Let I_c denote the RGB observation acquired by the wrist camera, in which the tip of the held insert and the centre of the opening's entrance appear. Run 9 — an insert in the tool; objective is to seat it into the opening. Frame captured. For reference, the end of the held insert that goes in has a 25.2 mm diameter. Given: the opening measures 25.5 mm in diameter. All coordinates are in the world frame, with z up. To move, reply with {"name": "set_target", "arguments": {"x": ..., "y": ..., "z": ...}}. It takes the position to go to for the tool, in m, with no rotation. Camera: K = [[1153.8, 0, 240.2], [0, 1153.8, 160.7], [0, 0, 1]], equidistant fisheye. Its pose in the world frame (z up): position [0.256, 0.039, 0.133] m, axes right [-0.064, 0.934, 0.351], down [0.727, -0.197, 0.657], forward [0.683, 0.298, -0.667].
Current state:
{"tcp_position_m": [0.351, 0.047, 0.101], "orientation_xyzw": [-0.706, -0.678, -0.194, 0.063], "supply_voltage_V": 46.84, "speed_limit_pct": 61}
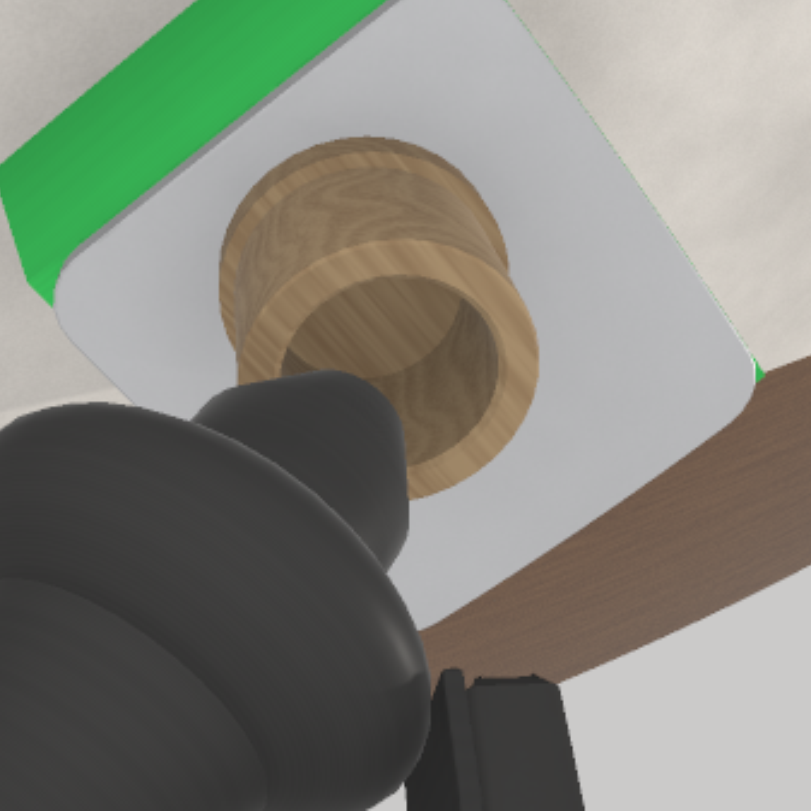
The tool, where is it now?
[0.351, 0.047, 0.101]

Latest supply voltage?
46.84 V

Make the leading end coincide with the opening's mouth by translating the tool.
{"name": "set_target", "arguments": {"x": 0.353, "y": 0.055, "z": 0.097}}
